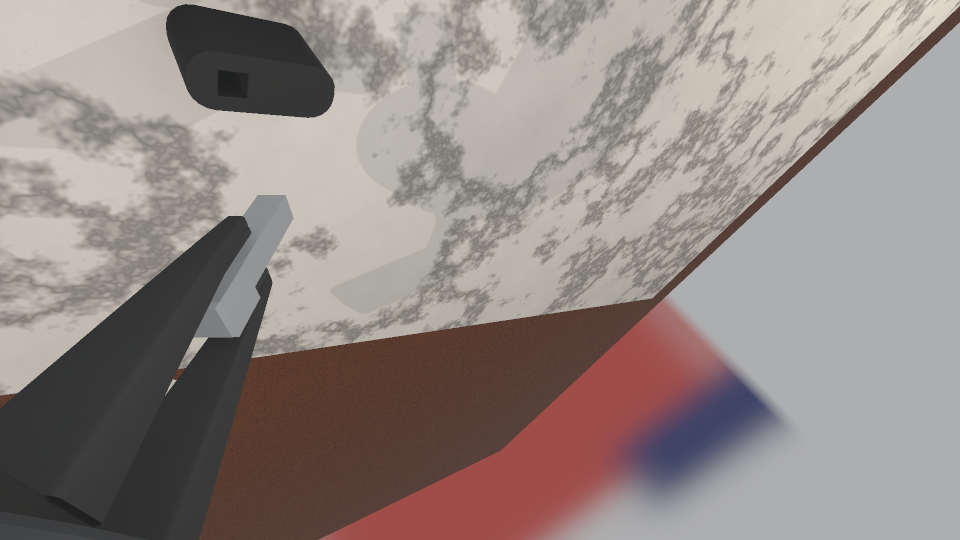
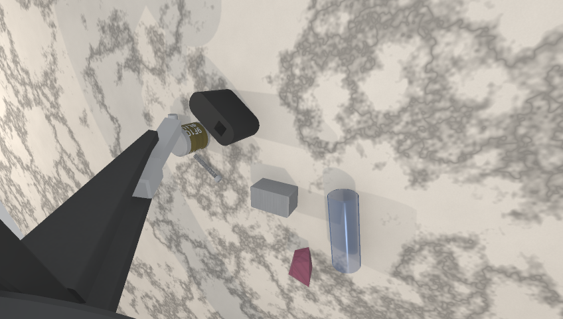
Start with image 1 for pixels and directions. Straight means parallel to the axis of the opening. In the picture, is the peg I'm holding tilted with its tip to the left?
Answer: No
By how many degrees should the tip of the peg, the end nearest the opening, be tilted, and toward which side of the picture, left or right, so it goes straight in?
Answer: 31° to the left
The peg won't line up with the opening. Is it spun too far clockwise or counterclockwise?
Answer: It's spun 22° too far counterclockwise.
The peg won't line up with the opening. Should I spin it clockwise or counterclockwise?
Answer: Spin it 22° clockwise.
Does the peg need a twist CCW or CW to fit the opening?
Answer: It needs a 22° twist CW.
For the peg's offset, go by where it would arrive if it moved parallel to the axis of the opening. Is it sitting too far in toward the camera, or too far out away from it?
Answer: Too far out away from it
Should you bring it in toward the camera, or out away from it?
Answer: In toward the camera
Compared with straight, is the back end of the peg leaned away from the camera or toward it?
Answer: Toward the camera
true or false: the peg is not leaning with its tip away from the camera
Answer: false
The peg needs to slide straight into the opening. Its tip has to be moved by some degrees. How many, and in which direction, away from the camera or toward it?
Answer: 15 degrees, toward the camera.
